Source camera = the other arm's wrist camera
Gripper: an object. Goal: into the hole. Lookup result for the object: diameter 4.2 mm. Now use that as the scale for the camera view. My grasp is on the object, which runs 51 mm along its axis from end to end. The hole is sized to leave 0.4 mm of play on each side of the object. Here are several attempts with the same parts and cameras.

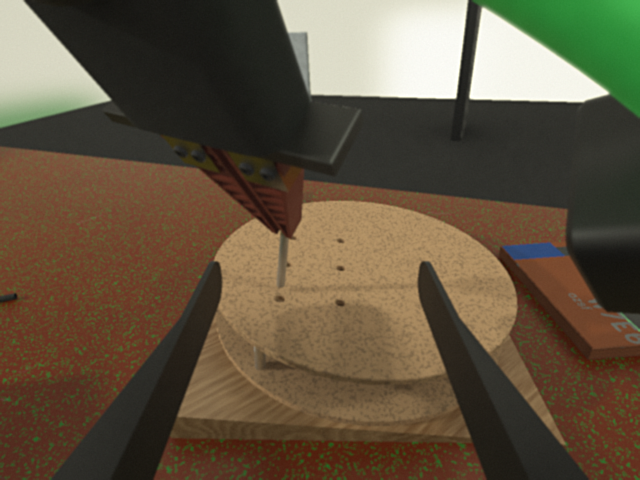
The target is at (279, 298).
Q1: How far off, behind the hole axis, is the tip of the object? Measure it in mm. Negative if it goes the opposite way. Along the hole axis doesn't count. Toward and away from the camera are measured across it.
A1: +6.4
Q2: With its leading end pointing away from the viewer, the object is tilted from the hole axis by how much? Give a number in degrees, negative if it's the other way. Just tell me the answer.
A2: -1
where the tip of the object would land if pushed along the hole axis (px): (280, 290)
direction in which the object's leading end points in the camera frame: [-0.12, 0.86, 0.49]

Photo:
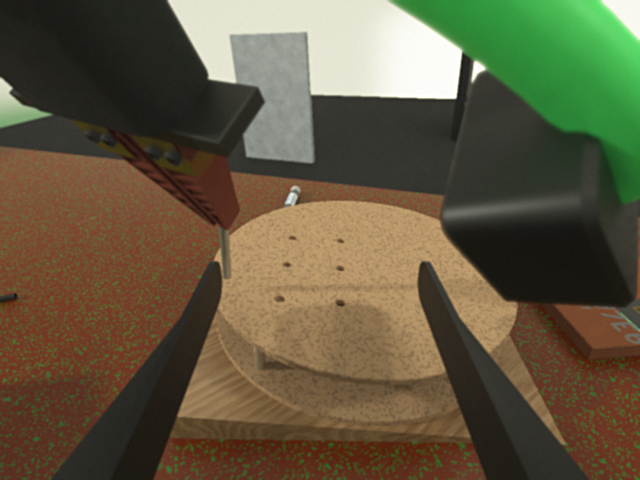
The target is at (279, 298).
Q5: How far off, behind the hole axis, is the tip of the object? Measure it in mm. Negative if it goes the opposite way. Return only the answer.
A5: +9.3
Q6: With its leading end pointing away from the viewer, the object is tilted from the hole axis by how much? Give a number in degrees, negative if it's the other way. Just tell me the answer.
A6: +4
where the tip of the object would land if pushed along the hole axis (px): (228, 289)
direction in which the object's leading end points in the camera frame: [-0.07, 0.83, 0.56]

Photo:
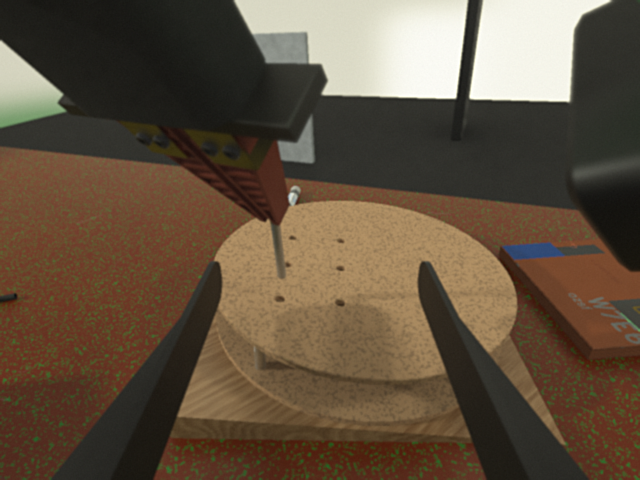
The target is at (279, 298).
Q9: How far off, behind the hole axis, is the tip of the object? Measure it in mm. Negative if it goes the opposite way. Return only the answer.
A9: -0.5
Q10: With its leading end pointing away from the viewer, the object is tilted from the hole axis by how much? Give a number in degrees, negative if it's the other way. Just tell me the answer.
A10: 0
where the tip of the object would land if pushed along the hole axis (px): (282, 298)
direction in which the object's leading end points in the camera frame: [0.05, 0.85, 0.52]

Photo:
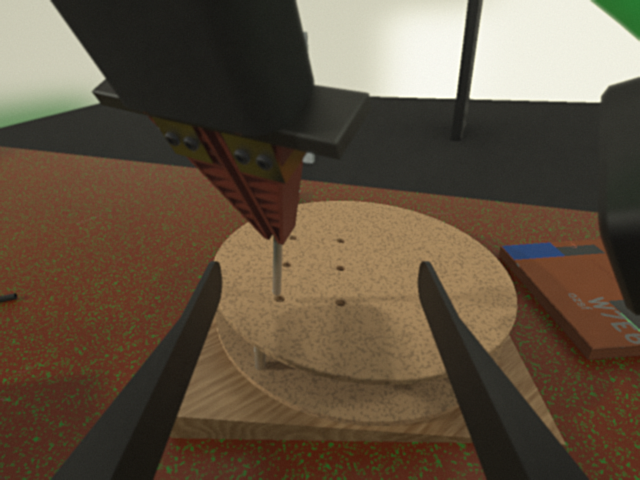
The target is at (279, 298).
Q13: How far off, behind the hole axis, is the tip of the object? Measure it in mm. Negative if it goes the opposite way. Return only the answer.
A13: -2.1
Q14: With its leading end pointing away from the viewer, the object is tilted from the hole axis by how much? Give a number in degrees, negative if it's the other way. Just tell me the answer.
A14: +1
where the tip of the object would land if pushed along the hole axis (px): (276, 301)
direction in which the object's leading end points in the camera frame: [-0.08, 0.85, 0.52]

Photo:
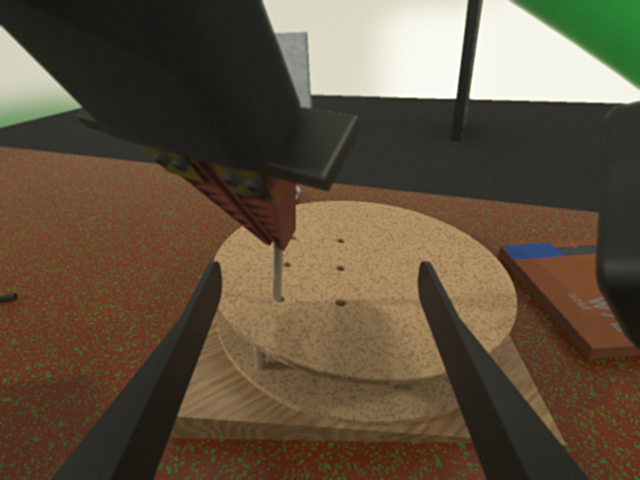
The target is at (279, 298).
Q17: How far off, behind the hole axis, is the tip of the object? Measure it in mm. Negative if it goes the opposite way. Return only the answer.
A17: -4.5
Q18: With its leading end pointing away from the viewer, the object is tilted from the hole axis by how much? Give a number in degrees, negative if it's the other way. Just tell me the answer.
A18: +1
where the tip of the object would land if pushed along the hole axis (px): (277, 304)
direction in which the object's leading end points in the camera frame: [-0.08, 0.85, 0.52]

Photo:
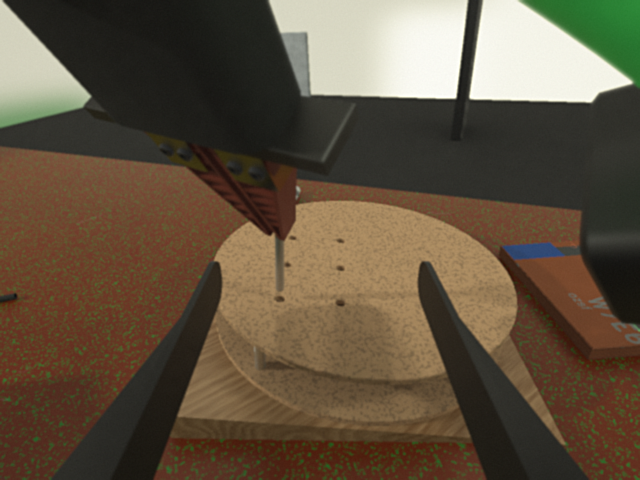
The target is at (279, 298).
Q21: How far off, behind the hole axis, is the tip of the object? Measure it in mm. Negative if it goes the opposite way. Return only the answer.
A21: 0.0
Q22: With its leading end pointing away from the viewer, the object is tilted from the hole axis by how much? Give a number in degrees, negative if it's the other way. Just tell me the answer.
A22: 0
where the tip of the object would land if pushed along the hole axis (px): (279, 298)
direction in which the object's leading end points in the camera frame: [-0.05, 0.86, 0.51]

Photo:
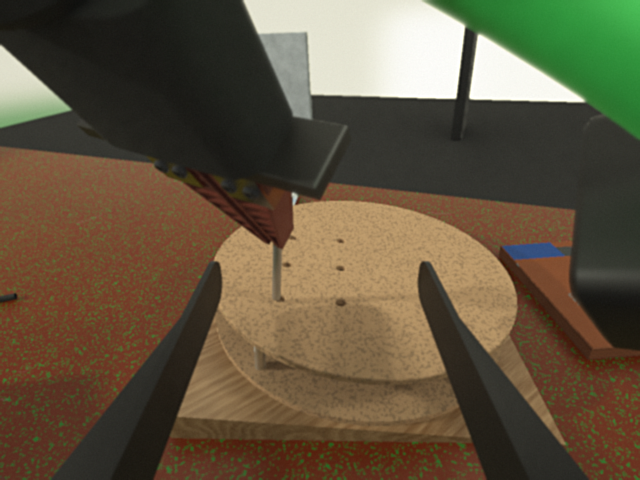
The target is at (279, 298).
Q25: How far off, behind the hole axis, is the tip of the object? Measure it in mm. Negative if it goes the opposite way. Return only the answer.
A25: -2.8
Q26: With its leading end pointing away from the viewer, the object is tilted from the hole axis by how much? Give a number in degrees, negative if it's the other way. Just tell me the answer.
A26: -2
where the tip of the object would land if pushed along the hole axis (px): (276, 302)
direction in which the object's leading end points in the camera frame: [-0.07, 0.88, 0.46]

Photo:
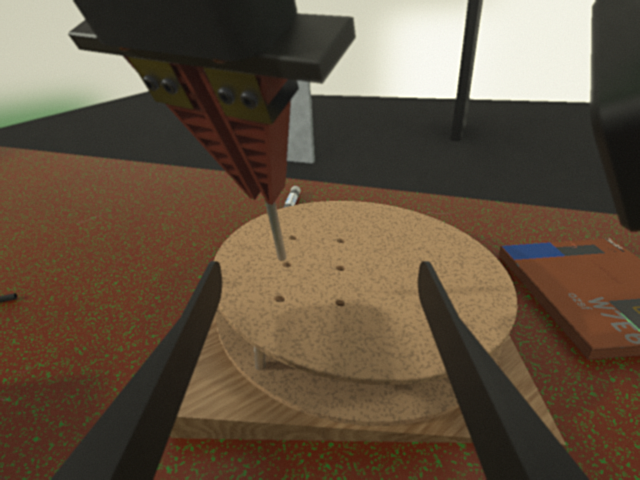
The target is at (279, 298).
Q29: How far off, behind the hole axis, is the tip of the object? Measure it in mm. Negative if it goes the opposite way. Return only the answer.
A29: +1.9
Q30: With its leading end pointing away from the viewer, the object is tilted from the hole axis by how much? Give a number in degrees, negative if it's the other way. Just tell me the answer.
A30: 0
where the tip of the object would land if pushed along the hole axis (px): (282, 295)
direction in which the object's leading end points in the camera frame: [0.13, 0.85, 0.52]
